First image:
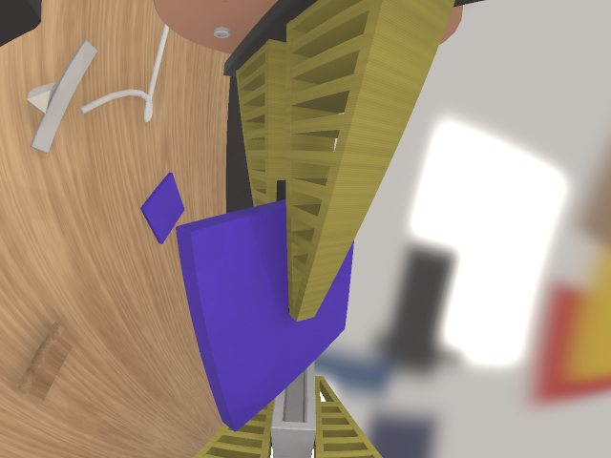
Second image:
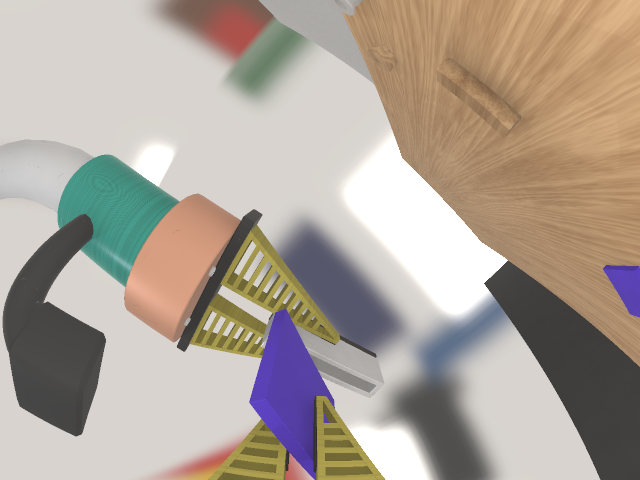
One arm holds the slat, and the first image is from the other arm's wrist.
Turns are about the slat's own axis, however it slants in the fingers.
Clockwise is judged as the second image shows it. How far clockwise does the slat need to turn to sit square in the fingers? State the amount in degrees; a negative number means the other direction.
25

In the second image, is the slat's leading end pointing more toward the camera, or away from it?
Away

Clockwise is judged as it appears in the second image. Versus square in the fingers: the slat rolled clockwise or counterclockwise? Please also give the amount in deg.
25° counterclockwise
